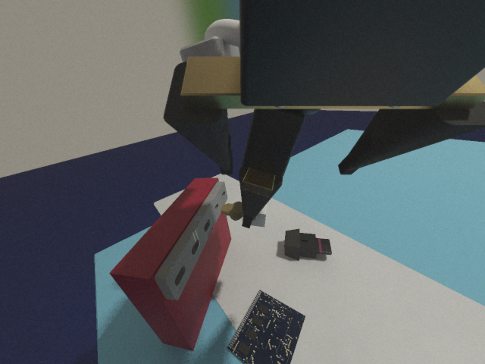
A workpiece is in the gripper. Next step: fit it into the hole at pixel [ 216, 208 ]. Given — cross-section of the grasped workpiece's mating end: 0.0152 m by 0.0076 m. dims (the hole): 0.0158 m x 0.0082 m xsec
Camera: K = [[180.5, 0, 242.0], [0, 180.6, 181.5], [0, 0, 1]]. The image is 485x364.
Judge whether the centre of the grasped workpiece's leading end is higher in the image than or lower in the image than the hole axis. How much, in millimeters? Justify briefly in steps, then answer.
Tip at (222, 208), hole at (216, 208)
Gap along the axis ≈ 23.0 mm
Pushed straight in, it lands at (201, 207)
Its miss has a component of 0.4 px up in the image
Scale that way ≈ 0.88 px/mm
Offset = 0.4 / 0.88 = 0.5 mm
Final answer: 0.5 mm higher
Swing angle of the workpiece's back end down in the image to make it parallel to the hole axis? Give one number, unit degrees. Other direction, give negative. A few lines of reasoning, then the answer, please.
Tip at (222, 208)
30 mm back along its center line: (251, 212)
If it were straight, that would be at (251, 209)
The difference has a component of 2.8 px down in the image
At about 1.04 px/mm, that's 2.8 / 1.04 = 2.7 mm
Its back end leans asin(2.7 / 30) = 5° that way, so its tip points up in the image
Final answer: -5
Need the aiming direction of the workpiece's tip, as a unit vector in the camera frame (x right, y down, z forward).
[-0.99, -0.10, 0.14]
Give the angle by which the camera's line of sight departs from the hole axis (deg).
68
